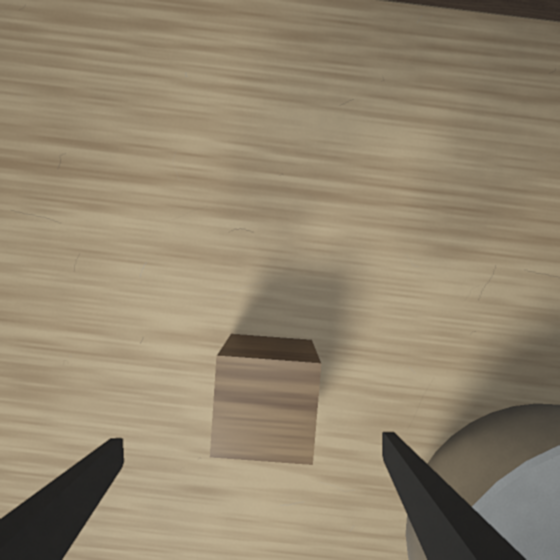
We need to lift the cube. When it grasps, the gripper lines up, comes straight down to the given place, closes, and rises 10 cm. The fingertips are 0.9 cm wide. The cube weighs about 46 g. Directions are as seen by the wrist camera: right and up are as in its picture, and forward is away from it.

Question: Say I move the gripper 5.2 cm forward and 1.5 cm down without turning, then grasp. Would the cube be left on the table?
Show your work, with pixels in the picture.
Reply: Open fingertips: (171, 428) and (348, 424)
Their height above the table: 2.3 cm
Way in: clear.
The fingers overlap it by 1.9 cm from their tips.
Width at the pads: 4.3 cm
Once gripped, the pads press on it head-on.
Weight: about 46 g
Center of mass: (267, 391), 1.7 cm horizontally from the middle of where it's gripped
The pads can hold that.
Answer: No.

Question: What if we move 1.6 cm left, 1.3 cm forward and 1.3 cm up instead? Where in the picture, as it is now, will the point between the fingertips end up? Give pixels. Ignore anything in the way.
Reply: (210, 392)

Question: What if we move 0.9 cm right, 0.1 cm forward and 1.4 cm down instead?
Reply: (280, 489)

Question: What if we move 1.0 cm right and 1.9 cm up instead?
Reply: (284, 387)

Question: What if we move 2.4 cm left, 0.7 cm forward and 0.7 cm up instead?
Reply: (182, 414)

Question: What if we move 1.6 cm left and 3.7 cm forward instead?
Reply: (220, 405)

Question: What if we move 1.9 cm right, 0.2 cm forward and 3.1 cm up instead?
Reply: (310, 347)

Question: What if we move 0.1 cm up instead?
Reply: (252, 444)
